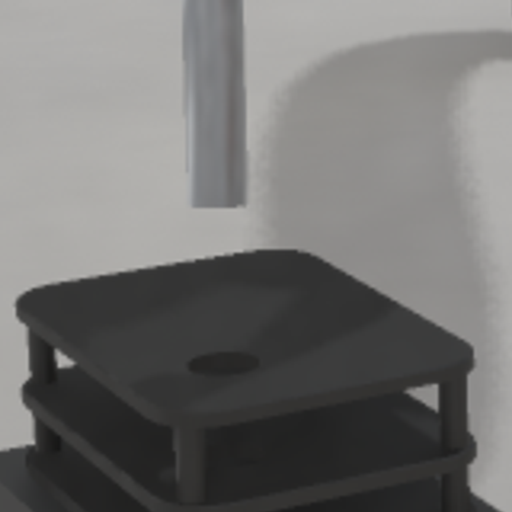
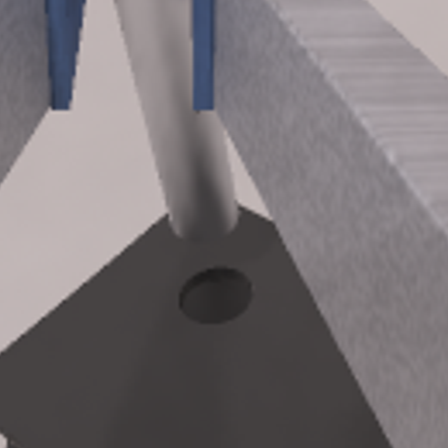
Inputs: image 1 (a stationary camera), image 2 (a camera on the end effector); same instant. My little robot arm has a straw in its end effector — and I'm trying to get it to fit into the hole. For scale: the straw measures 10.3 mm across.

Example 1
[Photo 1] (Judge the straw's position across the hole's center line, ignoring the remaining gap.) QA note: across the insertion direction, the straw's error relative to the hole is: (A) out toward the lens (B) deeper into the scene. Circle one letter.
B

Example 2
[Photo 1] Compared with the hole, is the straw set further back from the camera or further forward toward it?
Further back

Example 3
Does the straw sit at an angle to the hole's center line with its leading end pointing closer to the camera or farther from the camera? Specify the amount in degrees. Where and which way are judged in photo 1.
Closer, 8°
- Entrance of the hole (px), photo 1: [223, 363]
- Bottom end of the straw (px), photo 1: [218, 204]
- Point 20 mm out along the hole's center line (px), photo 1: [218, 250]
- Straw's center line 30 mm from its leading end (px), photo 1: [213, 26]
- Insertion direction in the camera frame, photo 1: [0.00, 0.96, 0.29]
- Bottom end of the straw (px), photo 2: [204, 215]
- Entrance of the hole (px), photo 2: [215, 295]
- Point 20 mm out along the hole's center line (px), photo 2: [194, 214]
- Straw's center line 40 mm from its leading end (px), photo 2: [162, 27]
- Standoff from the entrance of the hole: 26.1 mm
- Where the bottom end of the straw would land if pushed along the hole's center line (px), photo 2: [231, 323]
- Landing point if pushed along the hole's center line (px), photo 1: [224, 350]
